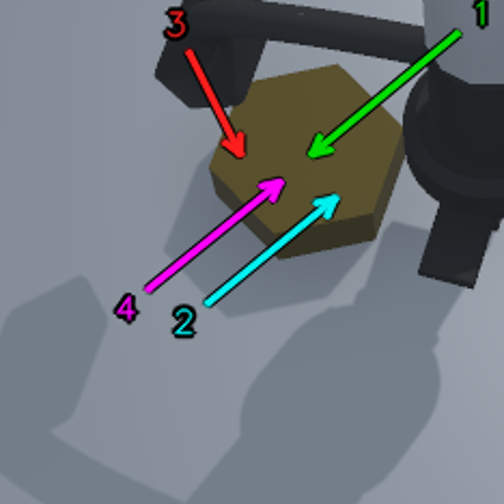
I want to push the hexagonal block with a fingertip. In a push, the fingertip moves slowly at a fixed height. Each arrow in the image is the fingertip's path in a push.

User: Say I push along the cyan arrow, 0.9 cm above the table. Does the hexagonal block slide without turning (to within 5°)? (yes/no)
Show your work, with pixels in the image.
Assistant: The push goes from (207, 303) to (335, 198).
In the image, it goes mostly right.
The center of mass is at (308, 161). Projected to the push's height, it's at (309, 166).
The push's line passes below the center of mass.
Pushing right, below the center of mass, turns it counterclockwise.
Answer: no
